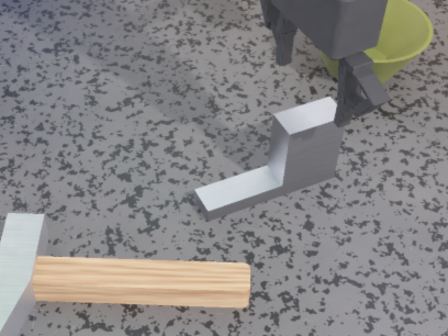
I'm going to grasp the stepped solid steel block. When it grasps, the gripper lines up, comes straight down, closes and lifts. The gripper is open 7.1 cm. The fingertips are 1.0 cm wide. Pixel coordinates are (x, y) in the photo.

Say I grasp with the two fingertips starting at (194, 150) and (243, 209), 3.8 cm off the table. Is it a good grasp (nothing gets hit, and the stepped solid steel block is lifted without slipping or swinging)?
No
